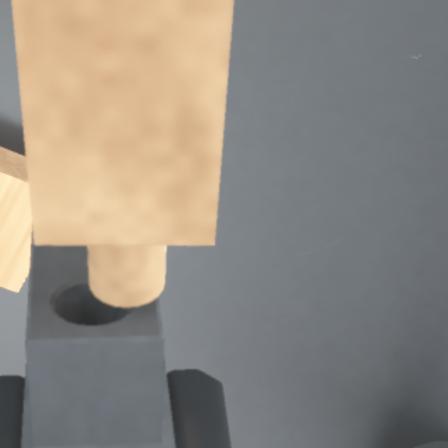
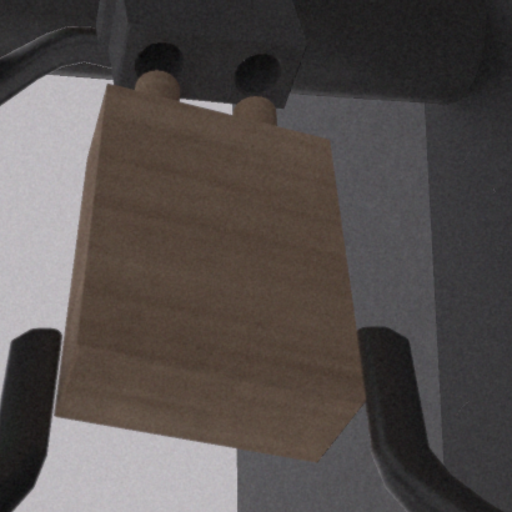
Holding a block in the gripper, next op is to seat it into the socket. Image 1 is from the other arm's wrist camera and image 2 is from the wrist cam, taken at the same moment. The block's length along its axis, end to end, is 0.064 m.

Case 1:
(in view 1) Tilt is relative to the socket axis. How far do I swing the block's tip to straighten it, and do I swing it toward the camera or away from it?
8°, toward the camera

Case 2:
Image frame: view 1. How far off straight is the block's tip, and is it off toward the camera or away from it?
8°, away from the camera

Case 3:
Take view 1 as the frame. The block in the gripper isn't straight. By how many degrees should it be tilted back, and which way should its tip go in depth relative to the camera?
8°, tip toward the camera

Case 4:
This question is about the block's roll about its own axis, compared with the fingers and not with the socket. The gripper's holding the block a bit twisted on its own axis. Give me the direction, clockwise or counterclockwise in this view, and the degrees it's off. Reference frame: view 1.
Clockwise, 18°

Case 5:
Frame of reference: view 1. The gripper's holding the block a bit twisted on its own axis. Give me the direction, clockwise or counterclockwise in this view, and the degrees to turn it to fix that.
Counterclockwise, 18°

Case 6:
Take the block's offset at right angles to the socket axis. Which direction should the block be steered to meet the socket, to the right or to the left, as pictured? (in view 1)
It should be steered to the left.

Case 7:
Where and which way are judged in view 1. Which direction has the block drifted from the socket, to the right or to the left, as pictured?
It has drifted to the right.

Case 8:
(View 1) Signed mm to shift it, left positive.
4 mm

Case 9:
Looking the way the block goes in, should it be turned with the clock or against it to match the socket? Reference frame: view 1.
Against it
